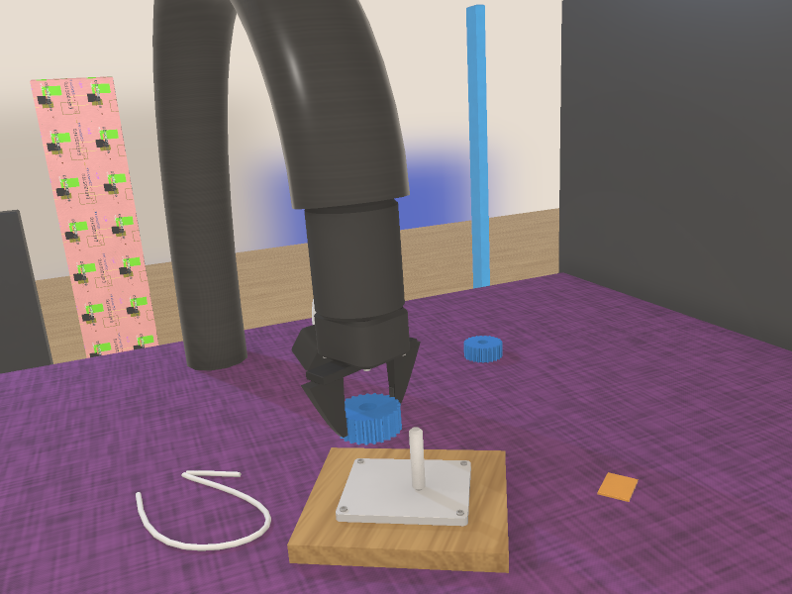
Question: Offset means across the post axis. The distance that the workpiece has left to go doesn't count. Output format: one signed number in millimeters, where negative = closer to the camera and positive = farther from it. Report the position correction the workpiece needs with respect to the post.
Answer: 12.5
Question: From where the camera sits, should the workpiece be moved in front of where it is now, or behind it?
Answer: behind
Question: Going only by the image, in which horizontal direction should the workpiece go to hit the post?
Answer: Rightward
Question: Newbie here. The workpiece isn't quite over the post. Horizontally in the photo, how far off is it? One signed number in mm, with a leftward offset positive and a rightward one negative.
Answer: +33.5 mm
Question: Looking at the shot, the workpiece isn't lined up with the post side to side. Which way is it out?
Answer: Left
